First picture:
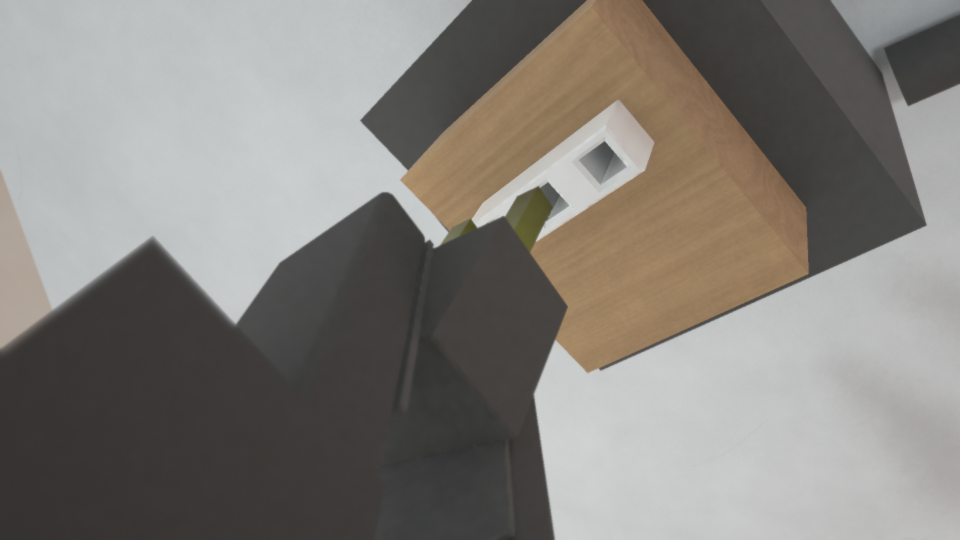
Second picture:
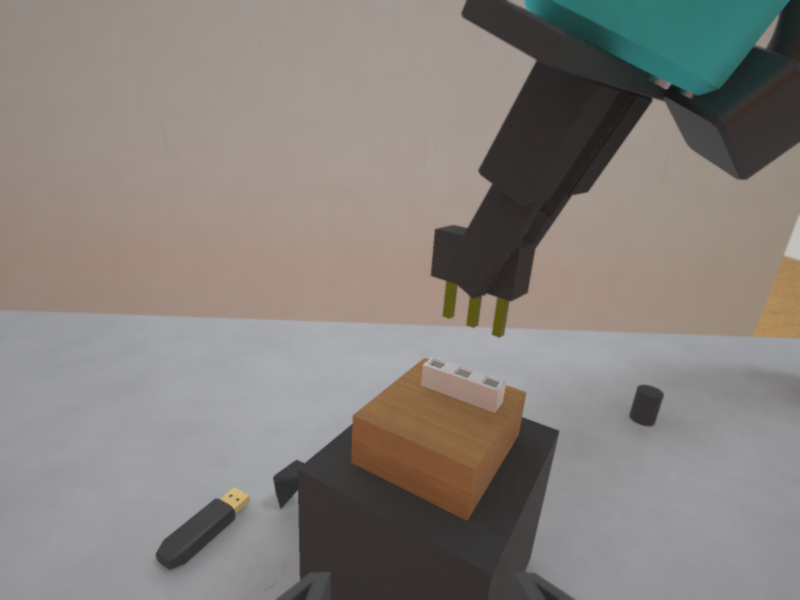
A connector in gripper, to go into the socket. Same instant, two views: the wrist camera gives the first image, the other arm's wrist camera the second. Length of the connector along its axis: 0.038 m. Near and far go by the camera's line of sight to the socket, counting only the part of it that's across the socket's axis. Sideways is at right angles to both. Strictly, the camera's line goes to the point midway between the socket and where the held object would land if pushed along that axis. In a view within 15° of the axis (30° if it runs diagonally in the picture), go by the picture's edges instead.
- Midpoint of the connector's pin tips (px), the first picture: (468, 232)
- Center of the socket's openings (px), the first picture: (546, 204)
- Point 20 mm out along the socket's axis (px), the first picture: (508, 273)
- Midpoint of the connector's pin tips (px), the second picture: (472, 325)
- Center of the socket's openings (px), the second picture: (463, 372)
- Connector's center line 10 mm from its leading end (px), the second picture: (475, 302)
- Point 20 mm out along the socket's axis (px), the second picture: (469, 327)
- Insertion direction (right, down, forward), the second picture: [-0.06, 0.93, 0.36]
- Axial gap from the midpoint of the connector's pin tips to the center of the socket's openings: 17.7 mm
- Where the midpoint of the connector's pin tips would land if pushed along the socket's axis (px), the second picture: (467, 363)
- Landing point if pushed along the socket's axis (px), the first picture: (506, 175)
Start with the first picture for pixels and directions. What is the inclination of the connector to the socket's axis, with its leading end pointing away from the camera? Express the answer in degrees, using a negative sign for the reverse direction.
0
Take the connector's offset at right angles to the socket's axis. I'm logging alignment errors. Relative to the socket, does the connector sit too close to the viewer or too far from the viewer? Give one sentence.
It sits too close to the viewer.
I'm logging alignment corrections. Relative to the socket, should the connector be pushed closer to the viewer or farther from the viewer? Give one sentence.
It should be pushed farther from the viewer.
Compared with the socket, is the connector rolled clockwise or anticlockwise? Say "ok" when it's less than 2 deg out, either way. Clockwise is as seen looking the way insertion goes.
Clockwise
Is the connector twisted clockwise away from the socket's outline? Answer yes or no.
Yes
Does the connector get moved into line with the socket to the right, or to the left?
right
